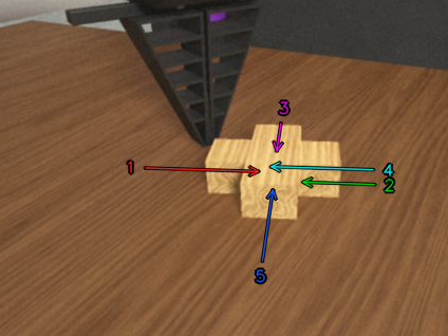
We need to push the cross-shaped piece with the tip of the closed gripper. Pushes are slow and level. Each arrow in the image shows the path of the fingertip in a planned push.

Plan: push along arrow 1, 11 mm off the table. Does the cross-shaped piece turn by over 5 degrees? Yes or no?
Yes
